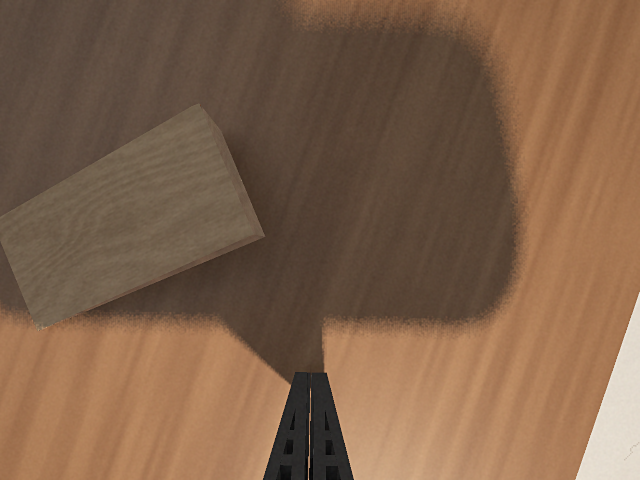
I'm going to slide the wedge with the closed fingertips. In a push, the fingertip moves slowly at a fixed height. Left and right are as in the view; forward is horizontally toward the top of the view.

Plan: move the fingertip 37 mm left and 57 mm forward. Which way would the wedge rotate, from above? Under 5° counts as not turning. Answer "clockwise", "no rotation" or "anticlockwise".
anticlockwise

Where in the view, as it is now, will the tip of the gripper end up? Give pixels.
(191, 198)

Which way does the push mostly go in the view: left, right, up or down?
up

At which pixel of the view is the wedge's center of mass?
(151, 214)

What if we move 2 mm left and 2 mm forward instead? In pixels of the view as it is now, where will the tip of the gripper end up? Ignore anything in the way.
(305, 376)

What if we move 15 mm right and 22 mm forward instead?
(359, 311)

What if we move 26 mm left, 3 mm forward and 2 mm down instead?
(226, 373)

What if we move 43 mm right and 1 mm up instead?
(451, 385)
